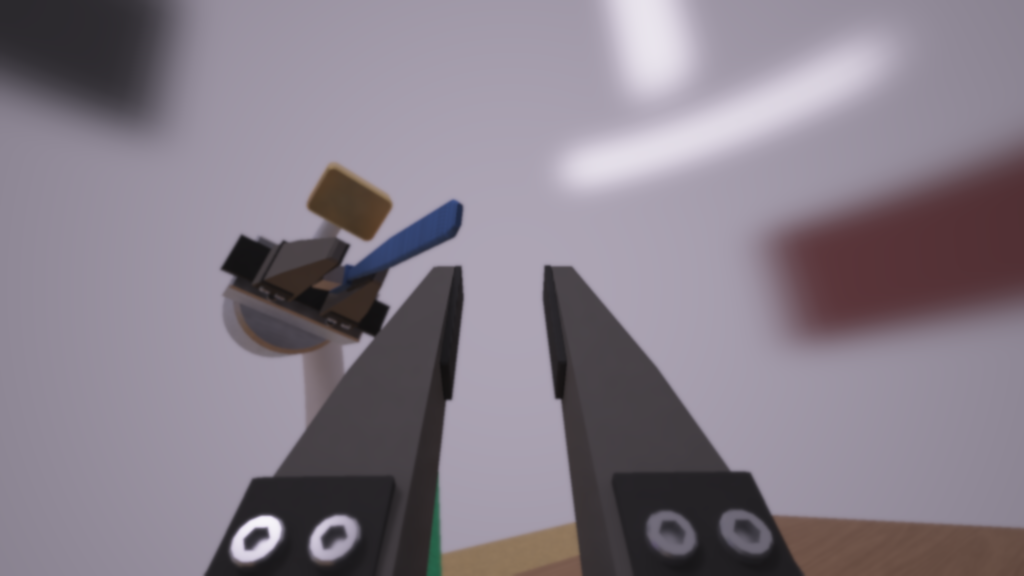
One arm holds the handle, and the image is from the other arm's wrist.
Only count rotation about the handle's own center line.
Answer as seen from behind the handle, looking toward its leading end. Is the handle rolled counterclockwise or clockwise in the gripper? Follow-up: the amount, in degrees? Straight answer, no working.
Clockwise, 14.8°
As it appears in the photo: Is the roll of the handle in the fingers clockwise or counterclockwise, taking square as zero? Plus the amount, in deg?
Counterclockwise, 14.8°
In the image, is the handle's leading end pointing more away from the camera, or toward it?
Toward
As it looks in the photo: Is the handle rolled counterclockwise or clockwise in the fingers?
Counterclockwise
